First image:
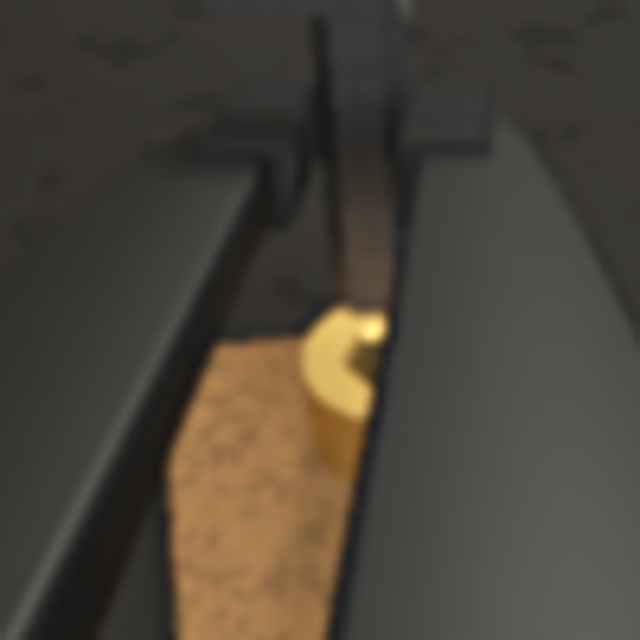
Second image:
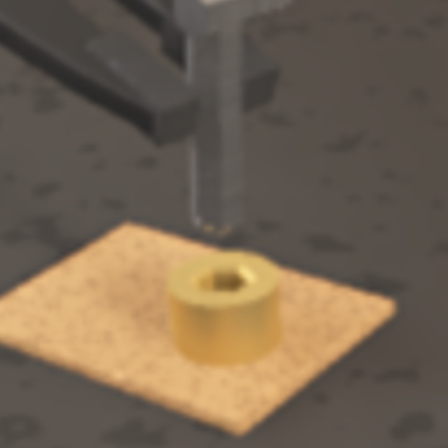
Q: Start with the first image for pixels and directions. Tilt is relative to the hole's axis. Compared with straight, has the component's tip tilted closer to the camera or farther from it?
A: Closer to the camera.

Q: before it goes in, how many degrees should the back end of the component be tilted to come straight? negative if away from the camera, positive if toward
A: +3°

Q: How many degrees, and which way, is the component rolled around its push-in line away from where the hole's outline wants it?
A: 11° clockwise.
